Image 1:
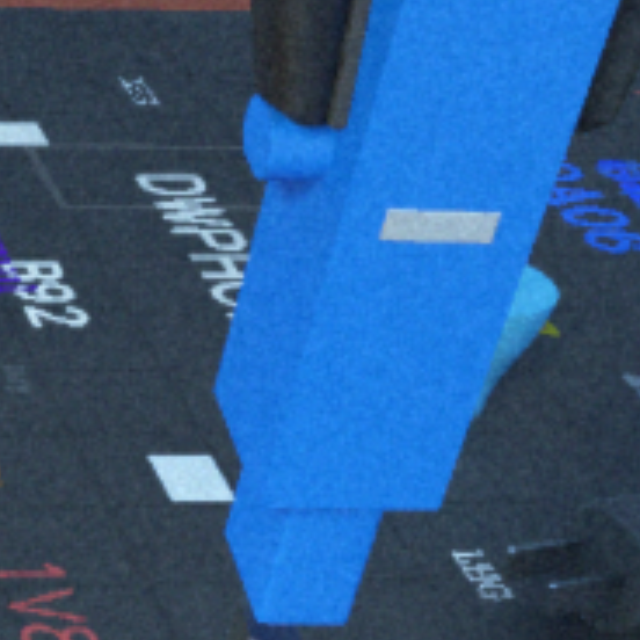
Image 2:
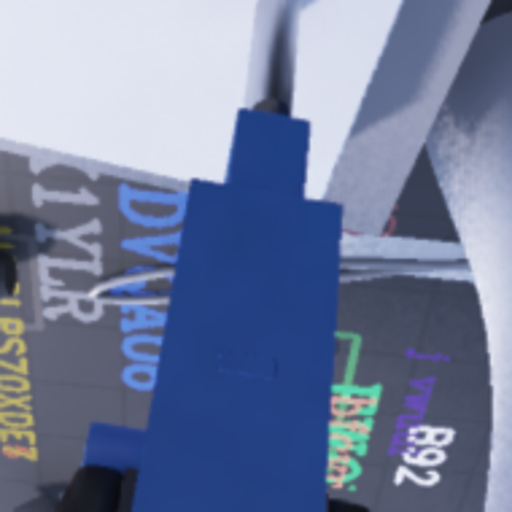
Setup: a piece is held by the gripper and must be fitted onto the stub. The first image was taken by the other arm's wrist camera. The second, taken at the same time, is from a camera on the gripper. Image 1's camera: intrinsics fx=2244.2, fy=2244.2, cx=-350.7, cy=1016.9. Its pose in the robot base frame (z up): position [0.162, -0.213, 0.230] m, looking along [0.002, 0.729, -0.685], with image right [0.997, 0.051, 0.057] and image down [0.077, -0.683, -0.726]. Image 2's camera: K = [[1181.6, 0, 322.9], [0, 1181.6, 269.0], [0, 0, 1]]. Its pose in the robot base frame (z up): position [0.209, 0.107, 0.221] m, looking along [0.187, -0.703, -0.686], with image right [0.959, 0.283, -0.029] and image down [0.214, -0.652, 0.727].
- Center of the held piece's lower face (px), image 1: (283, 577)
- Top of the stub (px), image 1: (269, 617)
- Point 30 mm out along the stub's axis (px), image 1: (342, 366)
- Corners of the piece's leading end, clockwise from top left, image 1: (222, 531), (309, 532), (347, 626), (256, 624)
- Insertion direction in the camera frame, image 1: [-0.06, 0.73, 0.68]
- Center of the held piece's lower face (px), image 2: (265, 158)
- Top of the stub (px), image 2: (264, 135)
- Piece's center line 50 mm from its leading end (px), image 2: (225, 484)
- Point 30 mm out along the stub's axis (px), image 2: (249, 296)
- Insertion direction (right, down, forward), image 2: [0.03, -0.73, 0.69]
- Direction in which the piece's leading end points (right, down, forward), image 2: [0.05, -0.76, 0.64]
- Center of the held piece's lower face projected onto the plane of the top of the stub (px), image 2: (267, 134)
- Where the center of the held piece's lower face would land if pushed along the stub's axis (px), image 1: (272, 616)
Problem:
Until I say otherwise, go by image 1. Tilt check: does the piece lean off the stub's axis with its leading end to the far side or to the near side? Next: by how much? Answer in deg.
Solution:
Far side, 3°
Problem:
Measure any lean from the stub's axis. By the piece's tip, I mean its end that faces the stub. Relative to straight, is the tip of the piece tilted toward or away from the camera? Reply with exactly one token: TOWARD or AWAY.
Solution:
AWAY
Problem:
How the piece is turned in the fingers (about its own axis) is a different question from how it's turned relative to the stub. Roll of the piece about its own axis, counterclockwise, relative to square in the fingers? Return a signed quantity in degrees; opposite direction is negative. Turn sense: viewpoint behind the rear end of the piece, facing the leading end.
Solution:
0
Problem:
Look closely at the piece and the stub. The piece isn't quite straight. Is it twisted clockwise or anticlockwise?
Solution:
anticlockwise
